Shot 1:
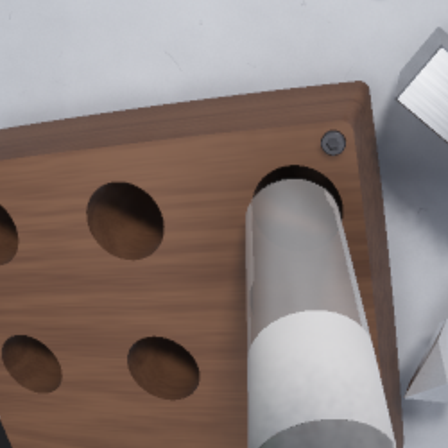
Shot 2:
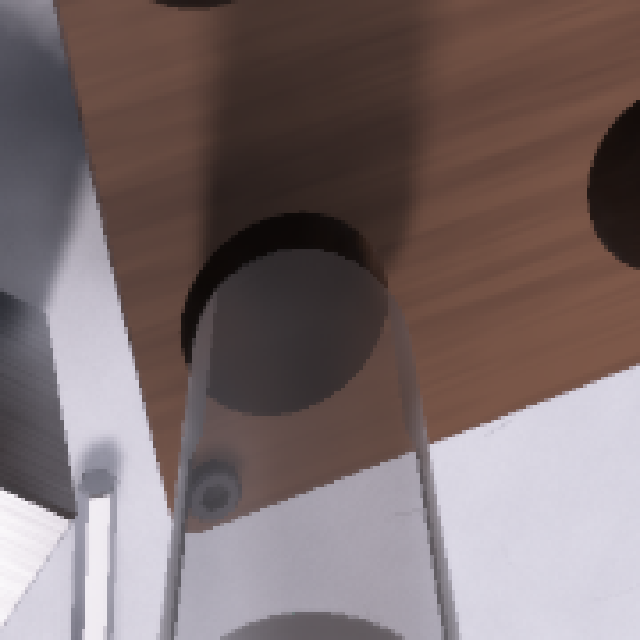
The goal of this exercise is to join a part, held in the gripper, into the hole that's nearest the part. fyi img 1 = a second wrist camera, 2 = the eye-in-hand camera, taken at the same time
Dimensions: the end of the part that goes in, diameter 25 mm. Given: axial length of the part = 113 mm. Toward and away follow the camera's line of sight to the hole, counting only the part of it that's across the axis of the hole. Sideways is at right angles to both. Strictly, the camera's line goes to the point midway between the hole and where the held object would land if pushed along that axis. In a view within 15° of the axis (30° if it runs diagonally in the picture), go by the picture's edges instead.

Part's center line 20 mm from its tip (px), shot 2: (304,466)

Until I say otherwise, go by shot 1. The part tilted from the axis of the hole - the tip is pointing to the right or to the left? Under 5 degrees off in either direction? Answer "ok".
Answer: Left
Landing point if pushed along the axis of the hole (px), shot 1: (297,209)
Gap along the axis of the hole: 7.2 mm
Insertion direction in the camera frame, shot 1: [0.26, -0.37, 0.89]
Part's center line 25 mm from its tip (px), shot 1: (299,272)
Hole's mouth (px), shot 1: (297,209)
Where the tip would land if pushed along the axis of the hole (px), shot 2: (285,314)
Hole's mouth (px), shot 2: (286,314)
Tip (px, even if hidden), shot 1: (292,219)
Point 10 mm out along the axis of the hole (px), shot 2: (309,369)

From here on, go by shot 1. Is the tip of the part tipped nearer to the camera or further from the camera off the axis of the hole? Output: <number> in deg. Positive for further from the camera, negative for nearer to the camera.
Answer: 0
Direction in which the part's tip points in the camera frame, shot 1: [0.00, -0.48, 0.88]
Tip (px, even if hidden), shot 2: (302,353)
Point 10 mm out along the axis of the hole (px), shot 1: (290,223)
